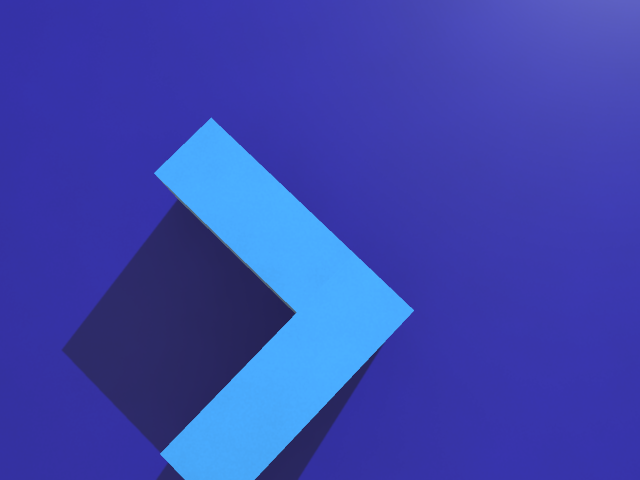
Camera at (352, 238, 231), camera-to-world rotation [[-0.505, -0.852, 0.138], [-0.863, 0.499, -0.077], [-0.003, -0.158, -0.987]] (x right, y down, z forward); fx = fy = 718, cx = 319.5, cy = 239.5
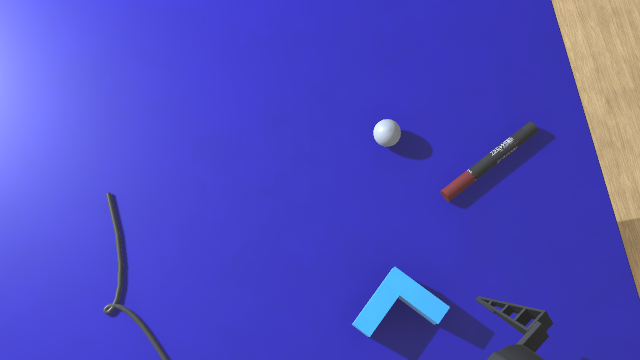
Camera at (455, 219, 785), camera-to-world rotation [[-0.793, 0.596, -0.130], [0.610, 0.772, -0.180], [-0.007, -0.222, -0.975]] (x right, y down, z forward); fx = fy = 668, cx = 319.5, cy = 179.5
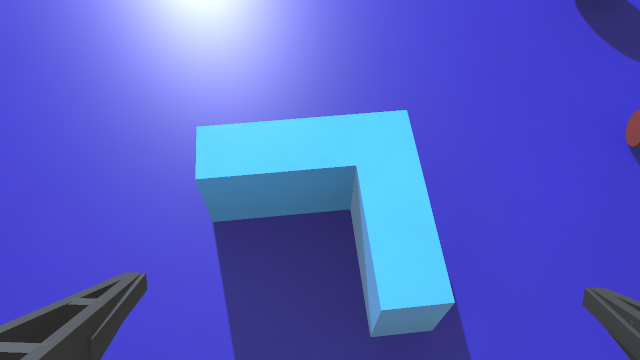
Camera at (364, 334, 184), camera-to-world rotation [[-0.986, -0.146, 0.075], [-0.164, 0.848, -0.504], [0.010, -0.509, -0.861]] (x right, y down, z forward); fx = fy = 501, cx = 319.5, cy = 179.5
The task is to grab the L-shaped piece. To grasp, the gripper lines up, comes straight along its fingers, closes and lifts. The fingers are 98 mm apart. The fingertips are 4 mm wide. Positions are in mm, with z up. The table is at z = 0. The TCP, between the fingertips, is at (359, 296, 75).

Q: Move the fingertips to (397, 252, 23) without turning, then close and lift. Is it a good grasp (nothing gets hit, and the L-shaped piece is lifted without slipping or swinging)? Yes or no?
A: No
